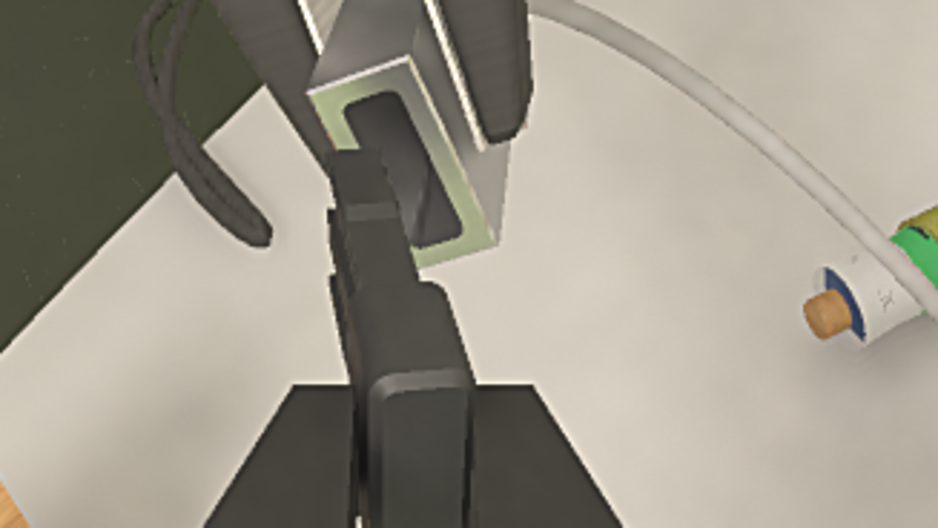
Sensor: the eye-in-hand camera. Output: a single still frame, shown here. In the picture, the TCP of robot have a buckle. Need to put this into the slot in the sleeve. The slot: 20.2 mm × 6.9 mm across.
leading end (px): (353, 219)
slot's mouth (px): (404, 171)
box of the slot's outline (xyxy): [343, 91, 462, 247]
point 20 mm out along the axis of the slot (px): (381, 270)
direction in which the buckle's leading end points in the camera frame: [-0.16, -0.64, 0.75]
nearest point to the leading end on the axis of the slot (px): (394, 213)
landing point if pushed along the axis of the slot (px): (365, 177)

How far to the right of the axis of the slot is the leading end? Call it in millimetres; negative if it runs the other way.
-4.1

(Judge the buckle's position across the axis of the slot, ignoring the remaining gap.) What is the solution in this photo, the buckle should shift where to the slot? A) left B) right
B

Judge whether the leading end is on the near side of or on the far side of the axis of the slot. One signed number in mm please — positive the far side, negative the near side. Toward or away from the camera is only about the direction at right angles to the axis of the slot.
2.0

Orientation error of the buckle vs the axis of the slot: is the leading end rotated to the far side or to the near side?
far side

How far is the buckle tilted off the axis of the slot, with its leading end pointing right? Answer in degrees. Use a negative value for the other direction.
-15.0

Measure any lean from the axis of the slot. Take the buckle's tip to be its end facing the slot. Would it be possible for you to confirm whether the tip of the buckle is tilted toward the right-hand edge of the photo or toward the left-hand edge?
It is tilted toward the left-hand edge.

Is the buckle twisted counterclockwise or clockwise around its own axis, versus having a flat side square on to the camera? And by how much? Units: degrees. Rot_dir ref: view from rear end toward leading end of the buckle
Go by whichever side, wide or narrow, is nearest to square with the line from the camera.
11.7° clockwise

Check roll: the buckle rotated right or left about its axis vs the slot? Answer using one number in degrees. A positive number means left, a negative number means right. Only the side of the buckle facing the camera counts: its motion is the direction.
-24.4

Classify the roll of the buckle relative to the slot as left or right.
right
